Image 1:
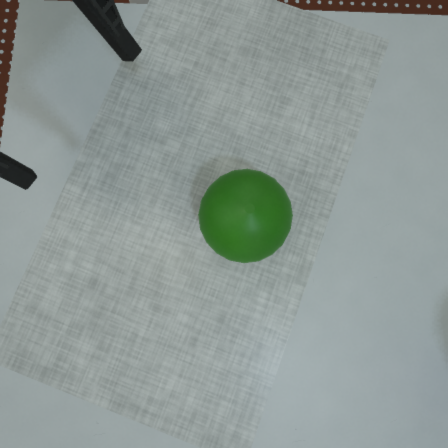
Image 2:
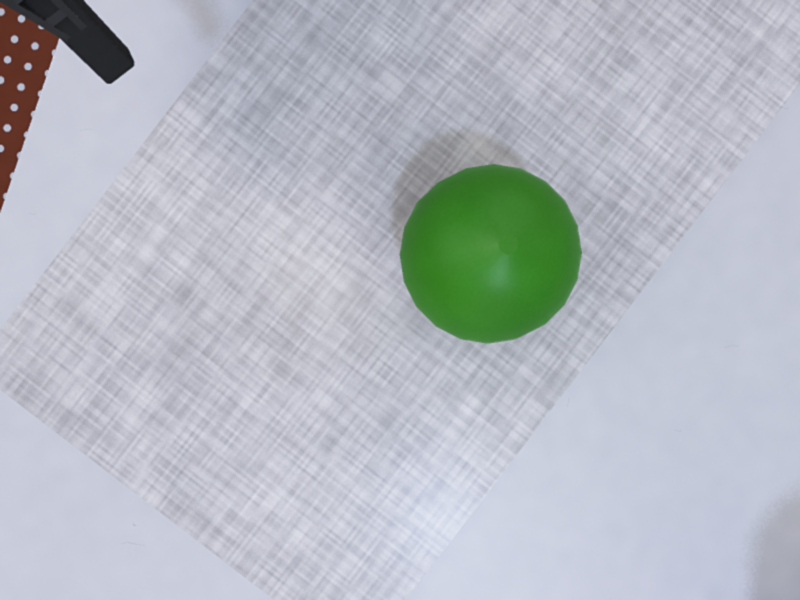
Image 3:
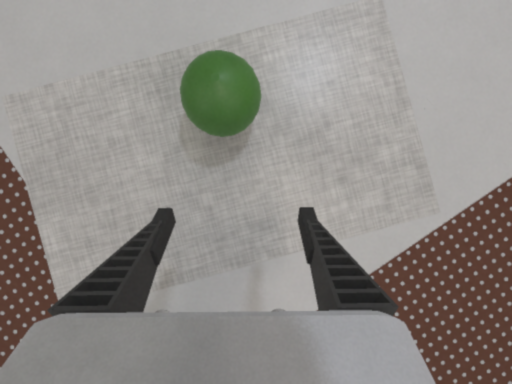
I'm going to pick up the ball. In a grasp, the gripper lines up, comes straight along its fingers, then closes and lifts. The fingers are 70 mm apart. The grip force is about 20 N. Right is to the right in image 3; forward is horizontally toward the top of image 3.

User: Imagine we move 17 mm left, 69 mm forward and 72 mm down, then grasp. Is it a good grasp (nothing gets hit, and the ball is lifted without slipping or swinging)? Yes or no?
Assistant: No

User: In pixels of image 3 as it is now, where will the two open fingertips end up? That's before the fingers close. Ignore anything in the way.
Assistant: (182, 127) and (263, 127)
